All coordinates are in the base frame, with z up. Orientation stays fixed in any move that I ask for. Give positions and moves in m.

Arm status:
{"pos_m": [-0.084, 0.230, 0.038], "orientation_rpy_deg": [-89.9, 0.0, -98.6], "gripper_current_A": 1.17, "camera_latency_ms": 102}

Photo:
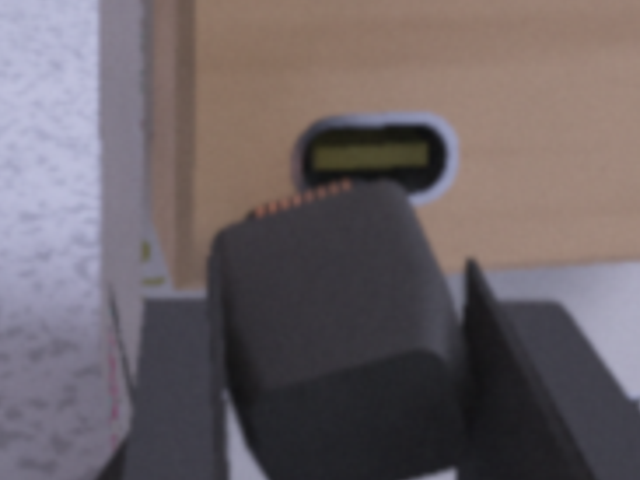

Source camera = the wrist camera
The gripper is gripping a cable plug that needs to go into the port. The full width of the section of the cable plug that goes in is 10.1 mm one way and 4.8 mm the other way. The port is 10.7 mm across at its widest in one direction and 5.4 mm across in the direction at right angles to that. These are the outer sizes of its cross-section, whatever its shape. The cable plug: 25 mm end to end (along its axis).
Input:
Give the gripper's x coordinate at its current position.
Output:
-0.084
